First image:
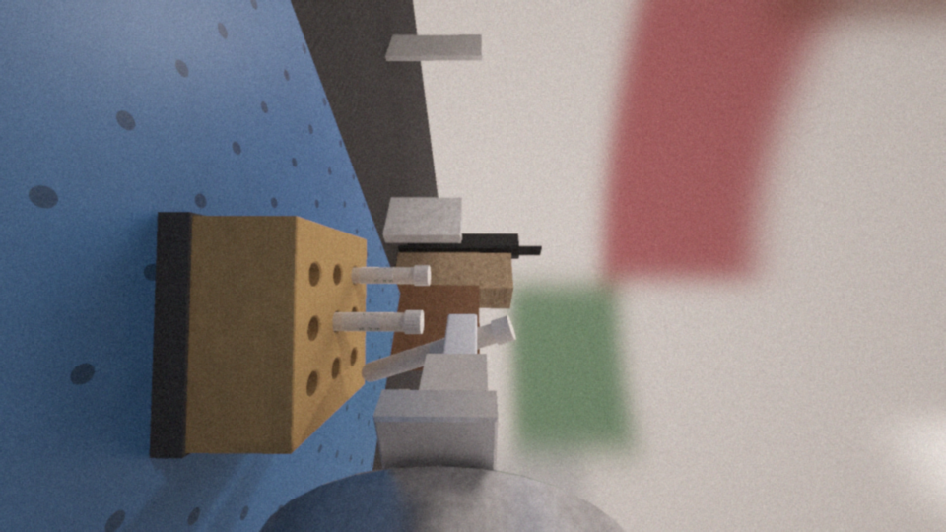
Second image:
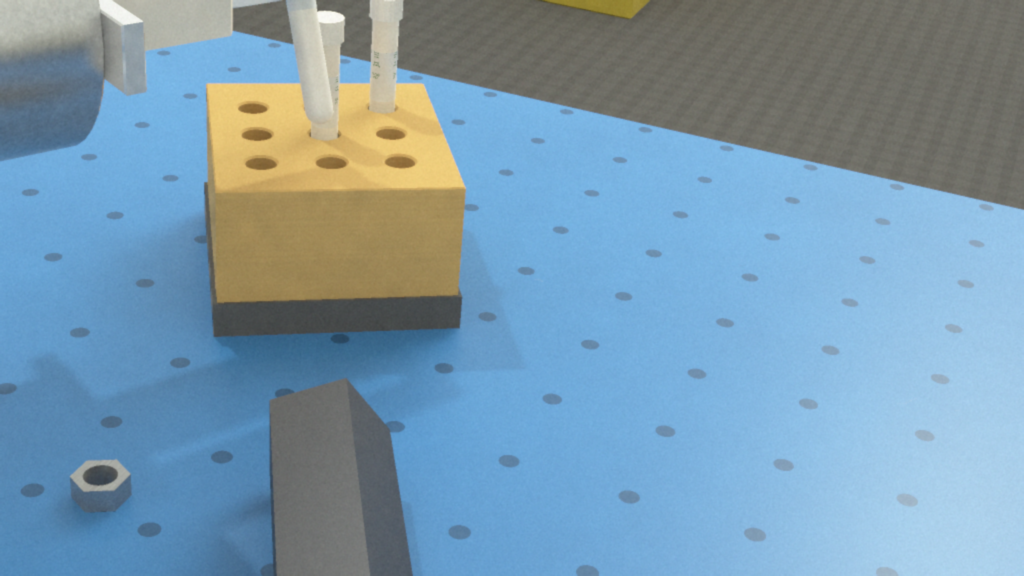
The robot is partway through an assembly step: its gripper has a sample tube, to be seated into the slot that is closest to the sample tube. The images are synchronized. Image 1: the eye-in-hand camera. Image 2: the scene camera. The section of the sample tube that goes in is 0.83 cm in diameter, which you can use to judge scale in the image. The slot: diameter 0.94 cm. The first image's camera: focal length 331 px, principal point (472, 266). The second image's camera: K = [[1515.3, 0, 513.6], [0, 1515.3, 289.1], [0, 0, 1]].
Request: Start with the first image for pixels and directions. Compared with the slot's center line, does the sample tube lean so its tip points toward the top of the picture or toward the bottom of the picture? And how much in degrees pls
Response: Down, 16 deg
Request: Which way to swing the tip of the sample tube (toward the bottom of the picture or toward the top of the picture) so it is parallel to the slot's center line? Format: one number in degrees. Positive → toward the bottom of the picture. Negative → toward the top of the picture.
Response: -16
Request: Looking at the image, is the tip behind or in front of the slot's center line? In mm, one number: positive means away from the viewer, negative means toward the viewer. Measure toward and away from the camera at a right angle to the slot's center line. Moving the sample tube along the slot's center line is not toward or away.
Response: -2.8
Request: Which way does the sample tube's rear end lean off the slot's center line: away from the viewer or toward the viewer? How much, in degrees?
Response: Toward, 14 deg
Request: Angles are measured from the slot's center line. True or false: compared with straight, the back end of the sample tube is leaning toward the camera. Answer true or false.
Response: true
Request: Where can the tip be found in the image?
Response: (363, 374)
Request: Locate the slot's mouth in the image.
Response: (336, 368)
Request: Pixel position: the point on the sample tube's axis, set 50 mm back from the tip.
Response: (469, 340)
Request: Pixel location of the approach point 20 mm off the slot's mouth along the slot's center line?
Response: (381, 368)
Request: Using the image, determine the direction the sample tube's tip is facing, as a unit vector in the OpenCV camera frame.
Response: [-0.93, 0.33, 0.16]
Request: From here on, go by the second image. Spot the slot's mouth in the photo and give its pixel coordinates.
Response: (331, 161)
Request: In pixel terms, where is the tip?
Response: (321, 124)
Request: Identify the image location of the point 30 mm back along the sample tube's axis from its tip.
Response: (304, 22)
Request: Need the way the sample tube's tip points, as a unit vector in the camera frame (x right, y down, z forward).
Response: [0.14, 0.97, 0.21]
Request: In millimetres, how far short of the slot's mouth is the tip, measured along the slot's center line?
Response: 13.0 mm
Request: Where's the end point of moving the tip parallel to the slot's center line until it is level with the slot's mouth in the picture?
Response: (320, 163)
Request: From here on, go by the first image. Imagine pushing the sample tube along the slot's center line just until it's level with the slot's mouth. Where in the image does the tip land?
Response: (333, 374)
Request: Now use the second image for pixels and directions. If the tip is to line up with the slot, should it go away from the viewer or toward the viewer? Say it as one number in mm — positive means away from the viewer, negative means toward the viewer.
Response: 1.9
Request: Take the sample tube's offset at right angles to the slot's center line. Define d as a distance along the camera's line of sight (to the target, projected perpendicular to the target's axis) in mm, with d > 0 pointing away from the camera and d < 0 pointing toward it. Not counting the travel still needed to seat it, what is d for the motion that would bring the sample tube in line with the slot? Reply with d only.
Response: 1.9
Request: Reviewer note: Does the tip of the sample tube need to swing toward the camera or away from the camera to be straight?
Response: The tip needs to swing 18° away from the camera.
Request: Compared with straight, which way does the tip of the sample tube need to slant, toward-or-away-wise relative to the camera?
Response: Away from the camera
